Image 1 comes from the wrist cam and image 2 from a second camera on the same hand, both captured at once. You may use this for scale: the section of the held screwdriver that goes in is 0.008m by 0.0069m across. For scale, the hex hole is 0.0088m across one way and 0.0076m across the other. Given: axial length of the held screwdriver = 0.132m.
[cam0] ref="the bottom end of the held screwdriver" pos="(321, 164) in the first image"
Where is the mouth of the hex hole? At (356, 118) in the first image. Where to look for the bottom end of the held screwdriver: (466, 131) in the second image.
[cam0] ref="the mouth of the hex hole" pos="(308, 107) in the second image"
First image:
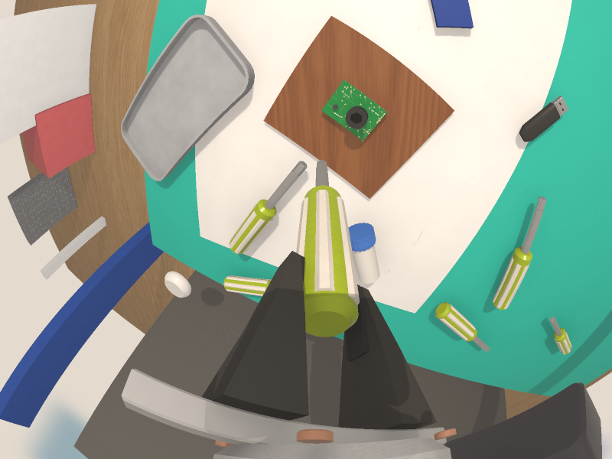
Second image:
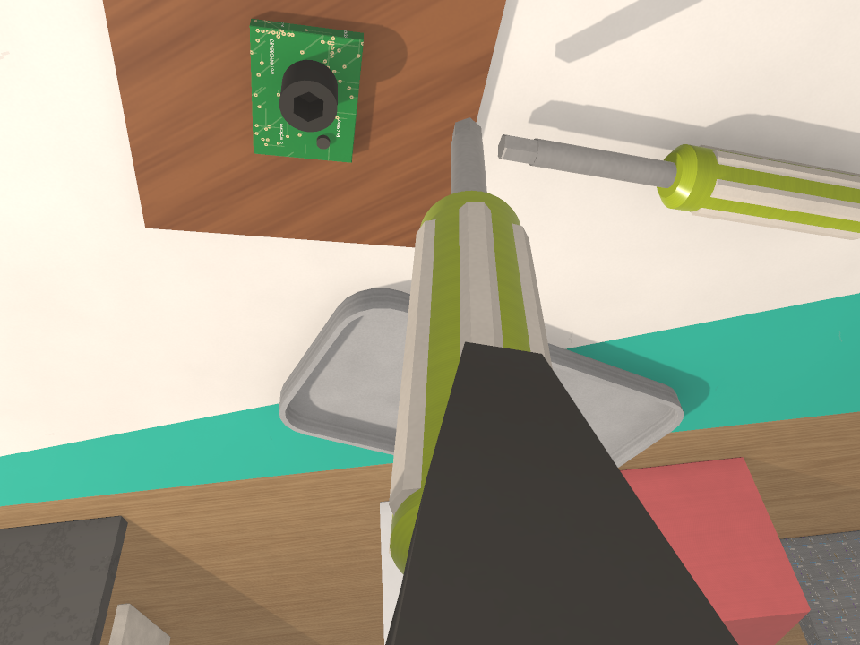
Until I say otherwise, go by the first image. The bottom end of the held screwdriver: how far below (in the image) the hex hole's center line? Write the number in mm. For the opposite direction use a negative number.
35.1
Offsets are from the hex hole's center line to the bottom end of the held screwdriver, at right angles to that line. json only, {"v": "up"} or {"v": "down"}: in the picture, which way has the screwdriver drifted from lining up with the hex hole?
{"v": "down"}
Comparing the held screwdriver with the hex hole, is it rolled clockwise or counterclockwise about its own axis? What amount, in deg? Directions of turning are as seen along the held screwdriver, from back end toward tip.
0°
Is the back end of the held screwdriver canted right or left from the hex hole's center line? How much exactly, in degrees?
right, 14°
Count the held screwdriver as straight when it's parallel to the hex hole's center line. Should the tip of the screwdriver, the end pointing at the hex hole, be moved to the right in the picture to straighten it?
Yes
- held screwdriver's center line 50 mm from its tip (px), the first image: (322, 195)
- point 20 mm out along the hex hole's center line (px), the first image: (352, 123)
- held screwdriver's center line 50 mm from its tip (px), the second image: (469, 218)
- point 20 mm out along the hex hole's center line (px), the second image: (305, 151)
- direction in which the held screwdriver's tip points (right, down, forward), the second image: [0.03, -0.59, 0.81]
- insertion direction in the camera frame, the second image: [-0.08, -0.75, 0.66]
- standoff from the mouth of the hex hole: 4.8 mm
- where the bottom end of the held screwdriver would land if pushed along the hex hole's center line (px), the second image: (464, 121)
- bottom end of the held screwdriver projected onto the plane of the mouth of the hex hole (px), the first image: (323, 162)
